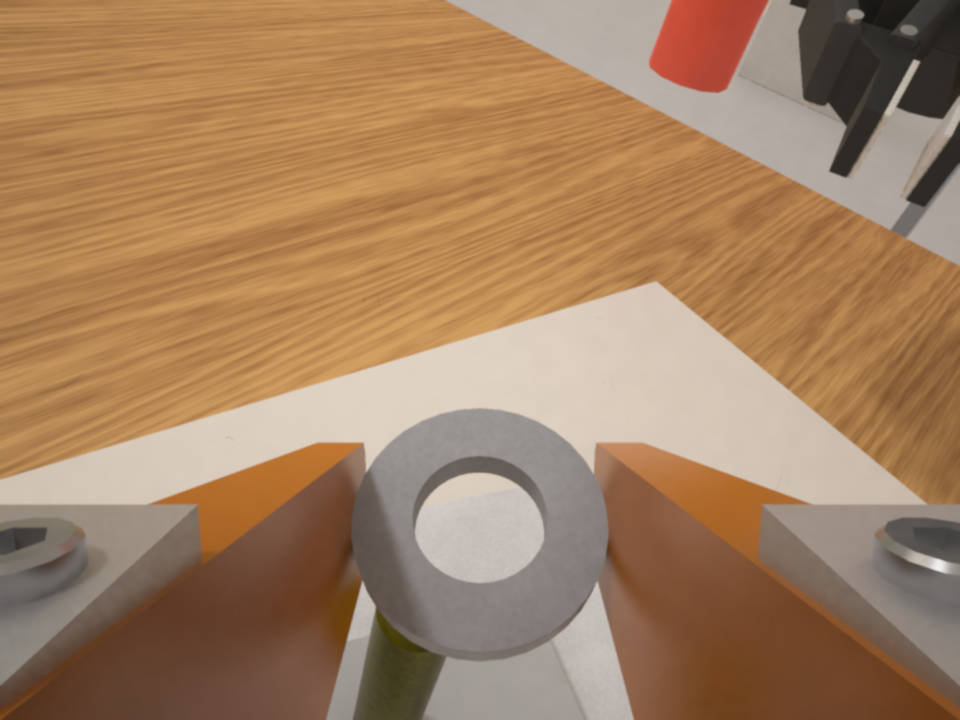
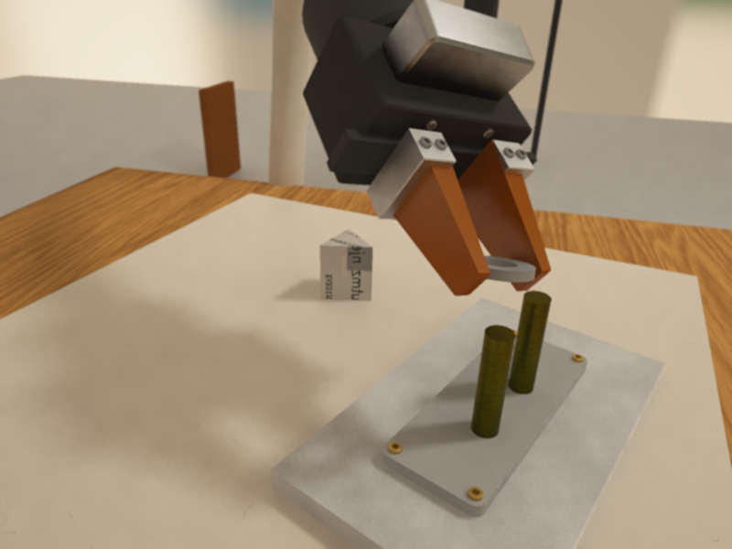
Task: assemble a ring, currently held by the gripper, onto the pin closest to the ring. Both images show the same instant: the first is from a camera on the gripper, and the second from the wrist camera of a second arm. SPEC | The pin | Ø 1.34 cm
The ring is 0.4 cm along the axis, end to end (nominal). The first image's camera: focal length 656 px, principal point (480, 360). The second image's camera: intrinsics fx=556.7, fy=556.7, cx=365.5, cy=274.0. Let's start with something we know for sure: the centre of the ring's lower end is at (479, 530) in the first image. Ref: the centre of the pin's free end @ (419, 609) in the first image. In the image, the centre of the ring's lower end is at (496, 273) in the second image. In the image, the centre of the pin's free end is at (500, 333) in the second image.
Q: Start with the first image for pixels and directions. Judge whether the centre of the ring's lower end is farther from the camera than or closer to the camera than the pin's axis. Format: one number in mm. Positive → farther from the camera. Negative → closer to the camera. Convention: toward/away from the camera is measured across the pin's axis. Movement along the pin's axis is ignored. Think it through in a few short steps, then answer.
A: The first image: lower end at (479, 530), pin at (419, 609)
The second image: lower end at (496, 273), pin at (500, 333)
Let g be the gap along the axis, d the offset away from the first image's camera, and s the offset to the right in the first image
s ≈ 4.5 mm
In the first image it looks 10.7 mm out along the axis: 0.46 g + 0.89 d - 0.04 s = 10.7
In the second image it looks 24.2 mm out along the axis: 0.85 g - 0.44 d - 0.29 s = 24.2
Solving: g = 28.7 mm, d = -2.6 mm
Answer: -2.6
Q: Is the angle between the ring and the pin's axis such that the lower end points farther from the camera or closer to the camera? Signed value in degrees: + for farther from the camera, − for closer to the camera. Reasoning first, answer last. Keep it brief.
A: If it were straight, the ring would be seen about 35° from end-on
It's seen about 23° from end-on
Its top leans 35 - 23 = 12° closer to the camera, so its lower end points farther from the camera
Answer: 12
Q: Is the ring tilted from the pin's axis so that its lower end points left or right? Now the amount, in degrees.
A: 8° right
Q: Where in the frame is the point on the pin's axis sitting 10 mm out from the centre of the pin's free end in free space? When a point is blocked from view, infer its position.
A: (428, 576)
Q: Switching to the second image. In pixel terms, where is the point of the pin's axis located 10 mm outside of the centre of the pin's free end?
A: (503, 313)
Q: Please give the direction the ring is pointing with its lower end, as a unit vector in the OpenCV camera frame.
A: [-0.09, 0.97, 0.22]
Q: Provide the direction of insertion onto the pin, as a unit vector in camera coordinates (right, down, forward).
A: [-0.02, 0.89, 0.46]
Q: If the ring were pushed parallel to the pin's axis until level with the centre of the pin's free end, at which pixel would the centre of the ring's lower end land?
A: (488, 331)
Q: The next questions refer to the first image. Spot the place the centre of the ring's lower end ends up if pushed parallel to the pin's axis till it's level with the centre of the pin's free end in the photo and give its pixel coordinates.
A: (441, 634)
